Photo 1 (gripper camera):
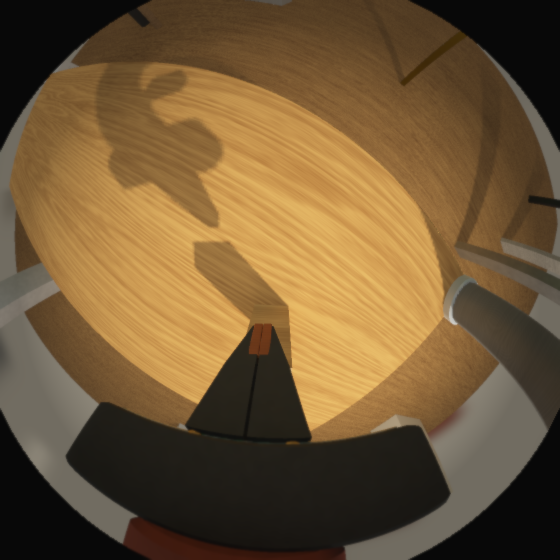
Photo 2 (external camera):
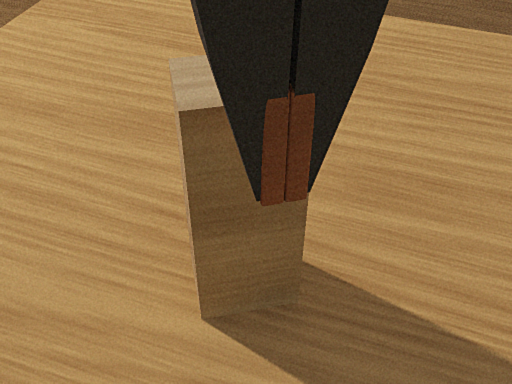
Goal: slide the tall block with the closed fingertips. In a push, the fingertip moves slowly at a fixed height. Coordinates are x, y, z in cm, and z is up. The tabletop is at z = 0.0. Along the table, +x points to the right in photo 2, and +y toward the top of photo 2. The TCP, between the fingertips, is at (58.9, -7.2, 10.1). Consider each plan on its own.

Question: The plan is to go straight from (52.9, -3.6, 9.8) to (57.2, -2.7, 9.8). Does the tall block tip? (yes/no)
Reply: yes

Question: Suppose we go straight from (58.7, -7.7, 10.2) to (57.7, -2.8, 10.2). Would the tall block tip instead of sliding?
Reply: Yes
